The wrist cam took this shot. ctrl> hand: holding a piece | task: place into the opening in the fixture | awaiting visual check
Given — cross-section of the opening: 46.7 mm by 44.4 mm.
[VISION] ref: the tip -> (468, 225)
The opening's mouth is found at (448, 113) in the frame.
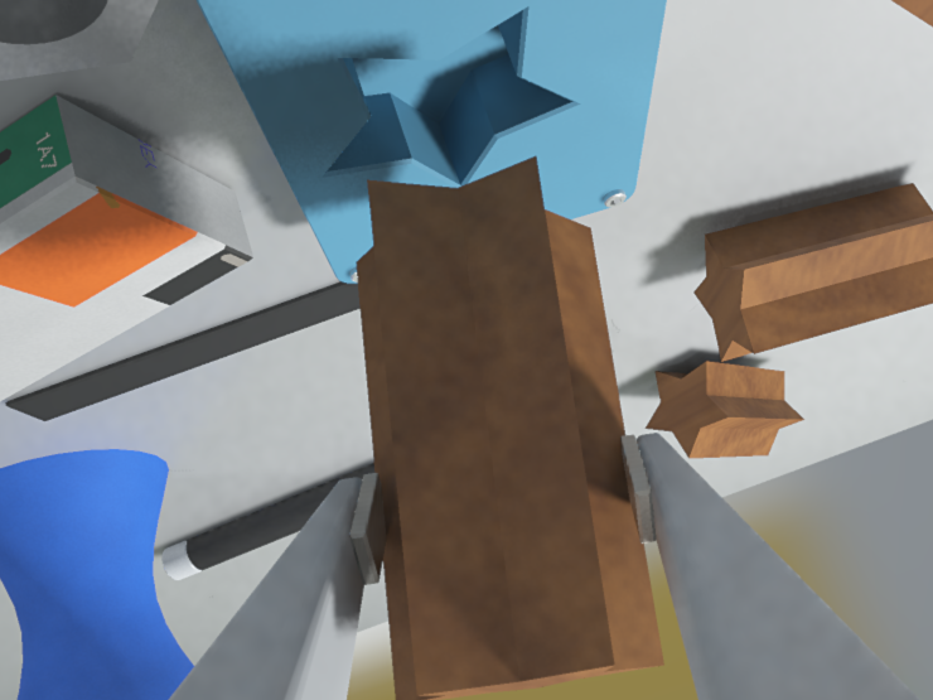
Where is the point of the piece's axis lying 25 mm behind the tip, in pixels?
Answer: (485, 363)

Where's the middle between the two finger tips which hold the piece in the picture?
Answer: (503, 477)

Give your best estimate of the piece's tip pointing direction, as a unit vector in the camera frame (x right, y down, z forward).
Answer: [-0.15, -0.95, 0.27]

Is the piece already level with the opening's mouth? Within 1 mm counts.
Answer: no

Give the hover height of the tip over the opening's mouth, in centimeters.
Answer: 2.1 cm

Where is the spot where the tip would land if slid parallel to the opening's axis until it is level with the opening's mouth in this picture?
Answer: (431, 119)

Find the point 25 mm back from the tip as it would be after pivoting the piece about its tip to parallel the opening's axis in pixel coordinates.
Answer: (514, 358)

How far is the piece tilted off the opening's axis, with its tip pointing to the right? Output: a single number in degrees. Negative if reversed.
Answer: 11

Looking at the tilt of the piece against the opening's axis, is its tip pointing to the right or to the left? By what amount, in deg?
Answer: right, 11°

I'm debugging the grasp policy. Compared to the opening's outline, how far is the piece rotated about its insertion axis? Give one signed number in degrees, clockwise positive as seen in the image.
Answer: -3°

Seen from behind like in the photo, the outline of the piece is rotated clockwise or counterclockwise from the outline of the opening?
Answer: counterclockwise

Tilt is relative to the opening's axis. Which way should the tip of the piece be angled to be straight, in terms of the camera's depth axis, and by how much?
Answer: Toward the camera, 2°

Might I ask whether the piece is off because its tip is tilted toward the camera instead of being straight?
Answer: No

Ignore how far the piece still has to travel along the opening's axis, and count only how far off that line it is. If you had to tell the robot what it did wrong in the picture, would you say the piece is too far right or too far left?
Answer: I'd say it's too far left.

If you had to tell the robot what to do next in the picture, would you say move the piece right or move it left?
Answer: I'd say move it right.

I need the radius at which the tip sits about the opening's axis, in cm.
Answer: 0.3 cm
